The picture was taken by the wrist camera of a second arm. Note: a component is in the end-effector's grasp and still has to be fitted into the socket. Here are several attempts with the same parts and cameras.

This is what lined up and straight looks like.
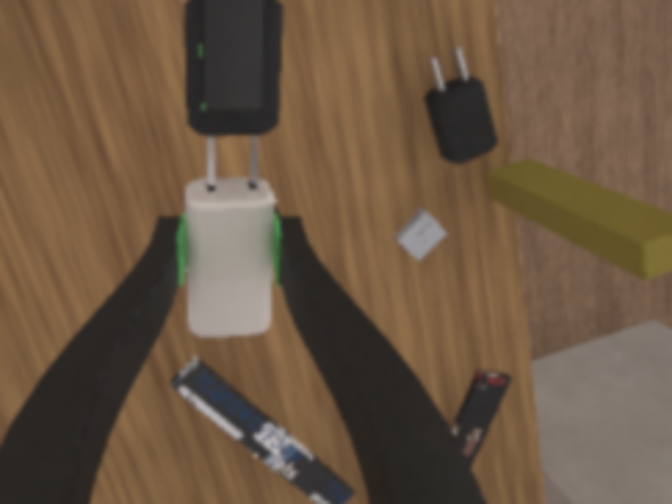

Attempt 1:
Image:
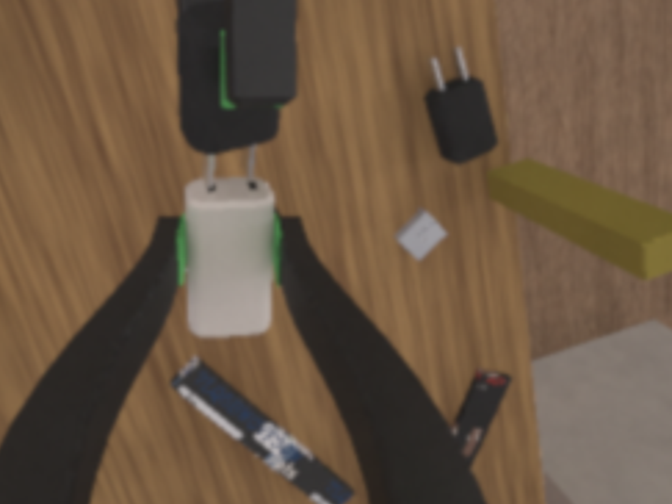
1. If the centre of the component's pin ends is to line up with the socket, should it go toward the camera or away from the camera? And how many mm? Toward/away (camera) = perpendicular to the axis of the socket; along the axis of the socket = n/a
0.7 mm toward
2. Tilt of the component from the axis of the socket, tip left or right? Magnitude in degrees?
2° left
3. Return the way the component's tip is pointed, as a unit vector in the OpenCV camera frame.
[-0.03, 0.73, 0.68]

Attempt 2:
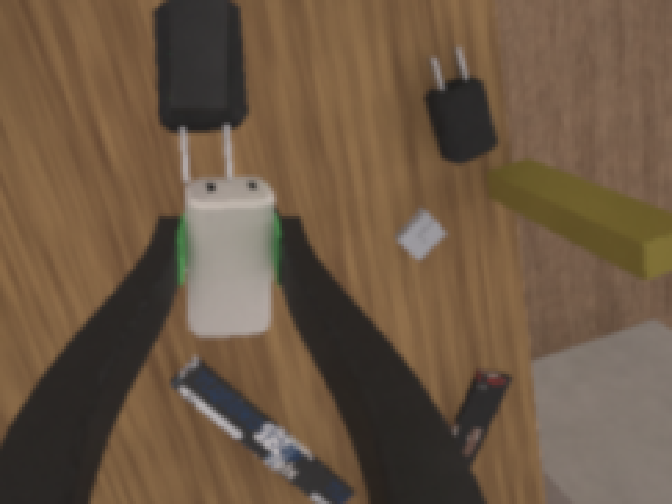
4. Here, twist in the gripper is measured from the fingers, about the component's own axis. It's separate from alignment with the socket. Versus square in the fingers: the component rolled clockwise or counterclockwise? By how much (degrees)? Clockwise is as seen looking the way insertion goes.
0°
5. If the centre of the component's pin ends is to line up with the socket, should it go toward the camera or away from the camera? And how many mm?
5.1 mm away
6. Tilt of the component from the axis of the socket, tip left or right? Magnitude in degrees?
4° right
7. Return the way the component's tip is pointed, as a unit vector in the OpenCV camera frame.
[0.07, 0.99, -0.16]

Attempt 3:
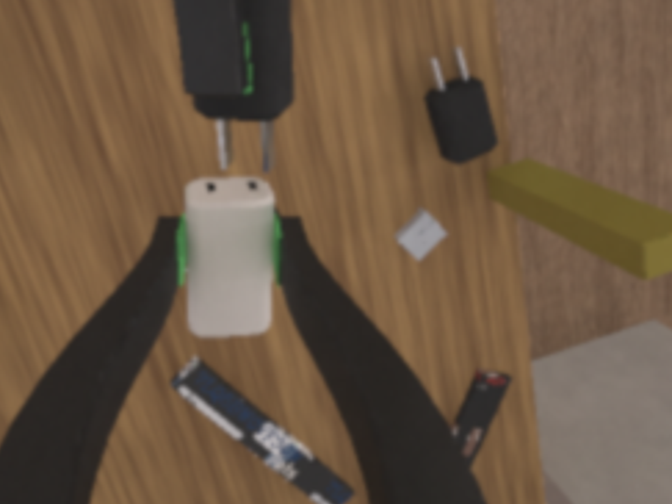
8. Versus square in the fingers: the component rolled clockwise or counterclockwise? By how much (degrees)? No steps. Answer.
3° clockwise
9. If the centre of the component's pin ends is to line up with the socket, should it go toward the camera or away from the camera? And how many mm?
7.0 mm away
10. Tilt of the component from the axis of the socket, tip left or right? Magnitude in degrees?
5° right
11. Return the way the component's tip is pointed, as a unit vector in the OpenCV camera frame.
[0.08, 0.92, 0.40]

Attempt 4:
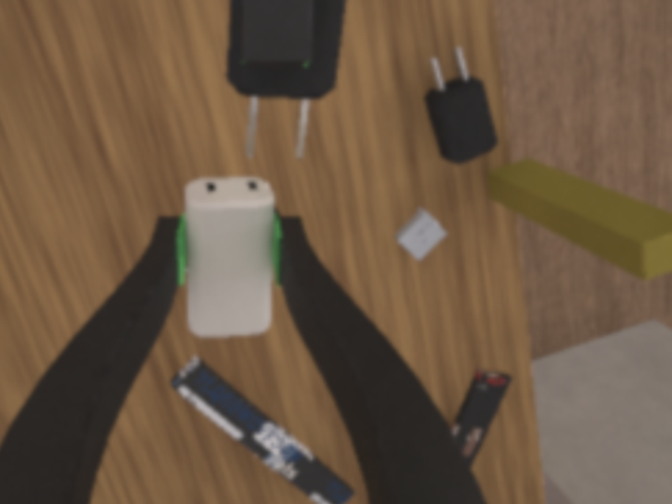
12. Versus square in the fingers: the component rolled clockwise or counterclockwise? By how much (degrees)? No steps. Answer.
7° counterclockwise
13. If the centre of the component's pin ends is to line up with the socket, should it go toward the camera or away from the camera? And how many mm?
19.5 mm away
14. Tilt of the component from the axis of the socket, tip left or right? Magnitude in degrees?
3° left
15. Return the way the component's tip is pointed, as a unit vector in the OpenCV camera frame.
[-0.06, 0.94, 0.34]

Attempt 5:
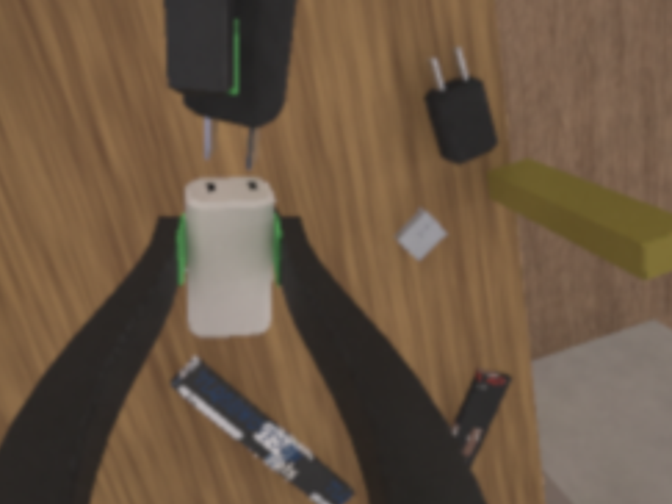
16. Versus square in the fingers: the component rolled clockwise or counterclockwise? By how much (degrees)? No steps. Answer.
1° counterclockwise
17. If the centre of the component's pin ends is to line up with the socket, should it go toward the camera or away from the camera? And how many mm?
4.4 mm away
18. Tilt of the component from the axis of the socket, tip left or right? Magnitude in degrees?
2° left
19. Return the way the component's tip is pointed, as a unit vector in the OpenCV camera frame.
[-0.04, 0.81, 0.58]

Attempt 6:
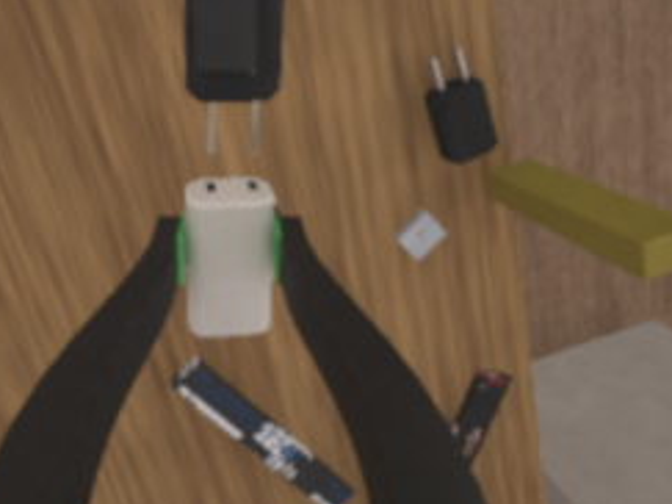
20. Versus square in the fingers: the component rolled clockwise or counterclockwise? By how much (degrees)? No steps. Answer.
7° counterclockwise
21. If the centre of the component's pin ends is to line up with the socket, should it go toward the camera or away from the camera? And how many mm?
0.4 mm away
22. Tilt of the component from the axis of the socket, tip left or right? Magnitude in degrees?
0°
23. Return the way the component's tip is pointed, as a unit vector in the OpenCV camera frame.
[0.00, 0.94, 0.35]

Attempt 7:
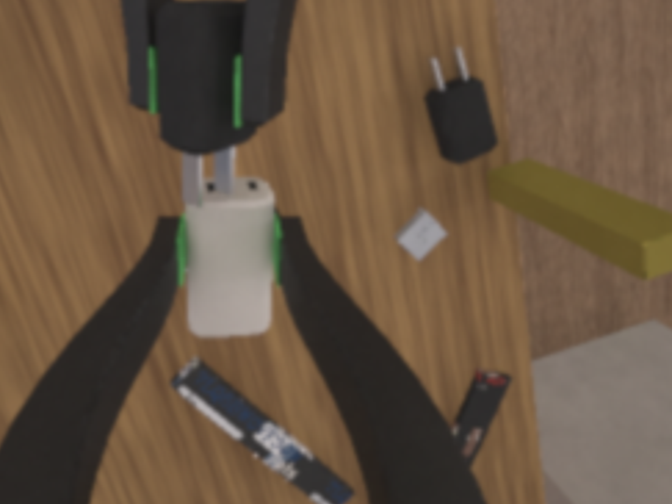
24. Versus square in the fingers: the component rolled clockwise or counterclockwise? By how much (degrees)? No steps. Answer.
19° clockwise
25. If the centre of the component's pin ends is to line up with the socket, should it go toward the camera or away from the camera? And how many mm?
9.9 mm away
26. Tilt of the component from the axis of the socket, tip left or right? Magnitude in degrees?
1° left
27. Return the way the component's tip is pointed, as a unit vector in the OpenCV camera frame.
[-0.02, 0.94, 0.34]
